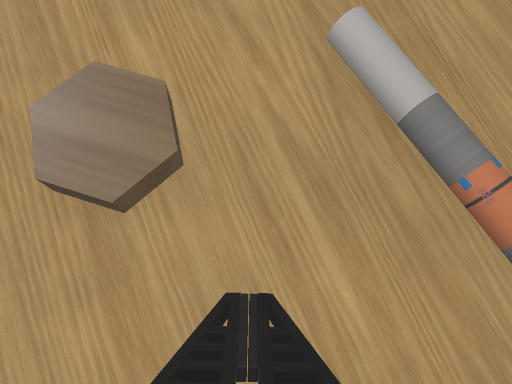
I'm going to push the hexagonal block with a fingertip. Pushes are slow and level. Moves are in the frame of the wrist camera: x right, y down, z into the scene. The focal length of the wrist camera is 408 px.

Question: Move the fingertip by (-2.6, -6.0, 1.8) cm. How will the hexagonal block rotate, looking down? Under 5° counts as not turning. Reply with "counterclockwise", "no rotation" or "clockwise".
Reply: counterclockwise
